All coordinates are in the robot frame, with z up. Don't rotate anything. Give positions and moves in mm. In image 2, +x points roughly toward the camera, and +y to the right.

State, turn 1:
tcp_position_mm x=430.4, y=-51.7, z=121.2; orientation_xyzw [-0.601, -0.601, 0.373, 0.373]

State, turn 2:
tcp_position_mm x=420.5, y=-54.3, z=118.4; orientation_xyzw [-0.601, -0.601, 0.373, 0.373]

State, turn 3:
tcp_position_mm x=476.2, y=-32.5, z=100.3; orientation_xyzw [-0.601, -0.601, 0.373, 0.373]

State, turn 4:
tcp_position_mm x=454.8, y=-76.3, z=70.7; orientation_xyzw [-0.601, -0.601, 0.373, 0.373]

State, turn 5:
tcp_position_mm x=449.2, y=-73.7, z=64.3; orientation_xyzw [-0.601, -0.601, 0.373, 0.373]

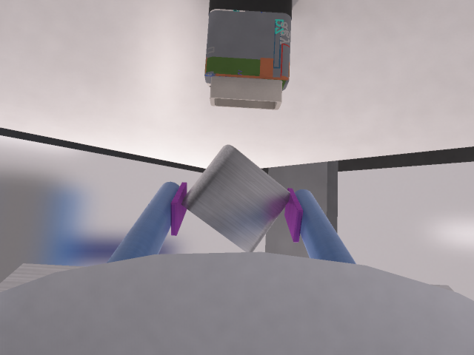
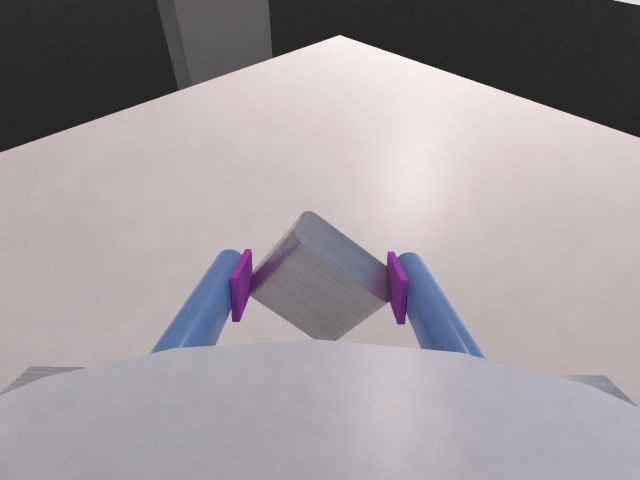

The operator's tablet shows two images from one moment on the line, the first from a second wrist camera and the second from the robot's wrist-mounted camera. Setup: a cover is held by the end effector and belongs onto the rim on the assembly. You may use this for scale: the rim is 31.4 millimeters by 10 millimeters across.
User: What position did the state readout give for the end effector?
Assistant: x=449.2, y=-73.7, z=64.3
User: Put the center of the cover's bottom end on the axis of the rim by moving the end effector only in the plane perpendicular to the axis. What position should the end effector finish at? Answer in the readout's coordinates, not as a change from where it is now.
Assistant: x=453.7, y=-66.4, z=64.3
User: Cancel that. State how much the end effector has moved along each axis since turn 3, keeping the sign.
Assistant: x=-27.0, y=-41.2, z=-36.0
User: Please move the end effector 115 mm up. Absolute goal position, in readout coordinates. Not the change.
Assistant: x=449.2, y=-73.7, z=179.3
